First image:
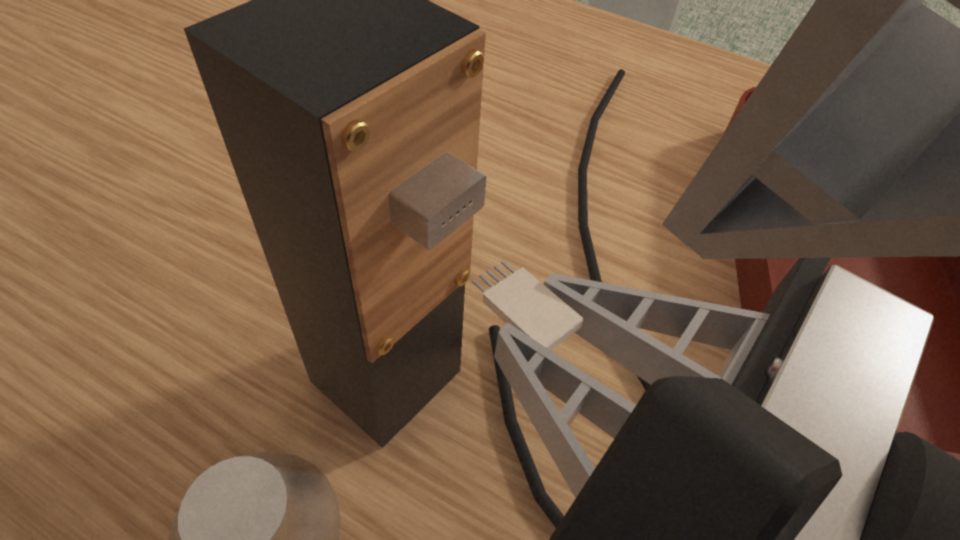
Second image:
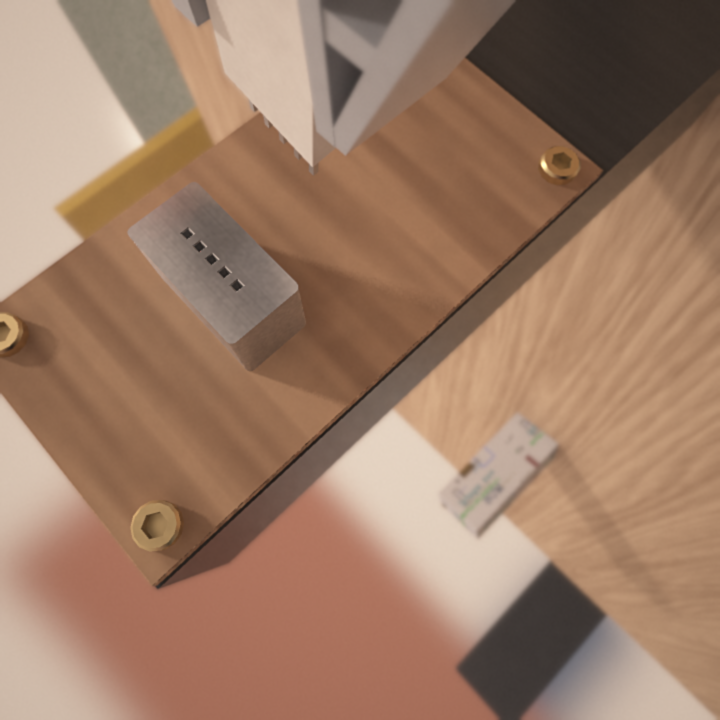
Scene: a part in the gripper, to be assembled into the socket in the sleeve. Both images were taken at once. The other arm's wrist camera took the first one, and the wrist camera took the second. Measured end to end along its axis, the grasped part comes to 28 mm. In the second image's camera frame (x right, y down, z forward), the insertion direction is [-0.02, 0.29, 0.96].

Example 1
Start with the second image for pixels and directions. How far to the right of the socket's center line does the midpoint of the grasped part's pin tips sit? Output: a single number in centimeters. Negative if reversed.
1.3
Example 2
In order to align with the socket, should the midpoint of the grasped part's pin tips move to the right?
No
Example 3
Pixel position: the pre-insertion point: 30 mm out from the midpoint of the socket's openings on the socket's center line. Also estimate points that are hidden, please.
[117, 80]
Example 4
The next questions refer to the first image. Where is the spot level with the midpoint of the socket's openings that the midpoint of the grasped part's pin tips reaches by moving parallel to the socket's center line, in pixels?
[456, 249]
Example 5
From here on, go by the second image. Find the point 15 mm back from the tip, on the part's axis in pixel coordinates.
[275, 52]
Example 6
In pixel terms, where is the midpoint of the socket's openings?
[211, 259]
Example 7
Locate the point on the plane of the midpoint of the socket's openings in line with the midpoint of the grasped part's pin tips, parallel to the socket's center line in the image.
[293, 194]
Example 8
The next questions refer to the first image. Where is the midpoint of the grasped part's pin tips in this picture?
[487, 270]
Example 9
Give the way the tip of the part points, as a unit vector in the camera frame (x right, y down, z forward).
[-0.65, -0.58, 0.50]
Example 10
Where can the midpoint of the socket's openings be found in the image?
[457, 212]
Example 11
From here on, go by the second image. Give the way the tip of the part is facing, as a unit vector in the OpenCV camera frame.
[-0.09, 0.12, 0.99]
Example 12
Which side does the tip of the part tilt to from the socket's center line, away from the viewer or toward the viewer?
Away
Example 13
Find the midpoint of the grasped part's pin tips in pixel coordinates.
[284, 140]
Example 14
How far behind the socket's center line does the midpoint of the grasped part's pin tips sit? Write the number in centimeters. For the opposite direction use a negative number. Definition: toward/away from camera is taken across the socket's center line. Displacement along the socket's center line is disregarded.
0.6
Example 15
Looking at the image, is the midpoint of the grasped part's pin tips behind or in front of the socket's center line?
Behind
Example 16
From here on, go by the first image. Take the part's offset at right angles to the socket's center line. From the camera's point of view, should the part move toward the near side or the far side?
Toward the near side.
